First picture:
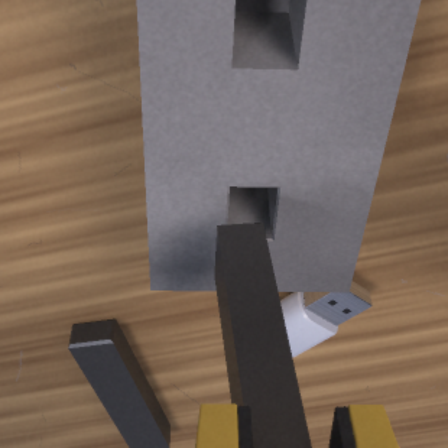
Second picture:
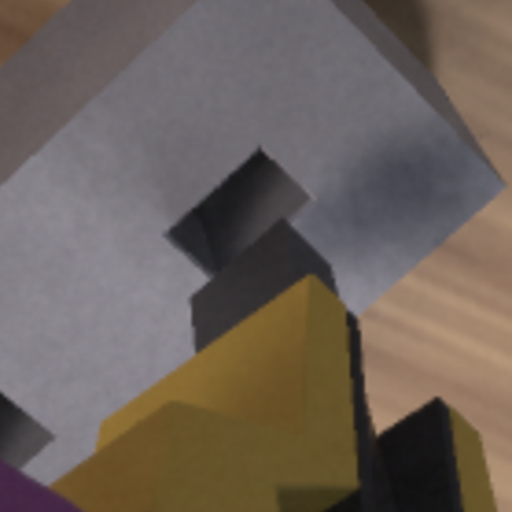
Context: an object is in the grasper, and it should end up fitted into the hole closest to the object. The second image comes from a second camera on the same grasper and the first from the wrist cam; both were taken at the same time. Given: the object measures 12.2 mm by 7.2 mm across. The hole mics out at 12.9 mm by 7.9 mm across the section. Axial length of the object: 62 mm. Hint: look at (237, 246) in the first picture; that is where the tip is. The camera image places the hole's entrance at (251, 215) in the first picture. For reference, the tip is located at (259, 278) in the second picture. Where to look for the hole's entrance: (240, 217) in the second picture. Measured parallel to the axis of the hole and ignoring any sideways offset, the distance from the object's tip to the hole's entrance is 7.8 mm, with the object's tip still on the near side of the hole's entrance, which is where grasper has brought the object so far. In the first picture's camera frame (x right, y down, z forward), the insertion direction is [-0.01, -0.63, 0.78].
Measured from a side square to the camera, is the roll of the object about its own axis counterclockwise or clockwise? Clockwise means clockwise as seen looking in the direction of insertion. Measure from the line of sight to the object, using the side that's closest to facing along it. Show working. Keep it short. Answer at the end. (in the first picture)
Across its tip, its midline runs from (219, 248) to (255, 245)
Square to the camera, that would run from (219, 250) to (255, 243)
So it's rolled about 9° clockwise
Answer: clockwise

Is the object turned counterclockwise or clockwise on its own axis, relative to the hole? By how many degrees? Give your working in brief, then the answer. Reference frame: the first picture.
Across its tip, its midline runs from (219, 248) to (255, 245)
Matched to the hole, that would run from (219, 248) to (255, 245)
So it's rolled about 0°
Answer: 0°

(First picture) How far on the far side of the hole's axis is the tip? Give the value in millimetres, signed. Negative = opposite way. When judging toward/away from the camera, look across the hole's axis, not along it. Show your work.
The first picture: tip at (237, 246), hole at (251, 215)
The second picture: tip at (259, 278), hole at (240, 217)
Let g be the gap along the axis, d the offset away from the first picture's camera, and s the offset to the right in the first picture
s ≈ -2.6 mm
In the first picture it looks 4.8 mm out along the axis: 0.76 g + 0.66 d + 0.01 s = 4.8
In the second picture it looks -0.1 mm across the axis (right is positive): 0.86 d - 0.51 s = -0.1
Solving: g = 7.8 mm, d = -1.7 mm
Answer: -1.7

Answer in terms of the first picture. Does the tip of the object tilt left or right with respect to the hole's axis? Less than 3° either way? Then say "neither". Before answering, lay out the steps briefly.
Tip at (237, 246)
30 mm back along its center line: (269, 434)
If it were straight, that would be at (244, 438)
The difference has a component of 25.2 px right
At about 7.97 px/mm, that's 25.2 / 7.97 = 3.2 mm
Its rear end leans asin(3.2 / 30) = 6° that way, so its tip points left
Answer: left
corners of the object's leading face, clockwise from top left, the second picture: (199, 294), (281, 223), (320, 263), (239, 332)
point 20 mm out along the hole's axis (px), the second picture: (272, 312)
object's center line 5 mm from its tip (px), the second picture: (263, 300)
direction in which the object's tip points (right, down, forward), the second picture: [-0.06, -0.42, 0.91]
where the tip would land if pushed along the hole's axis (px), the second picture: (247, 242)
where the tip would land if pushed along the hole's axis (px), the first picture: (236, 209)
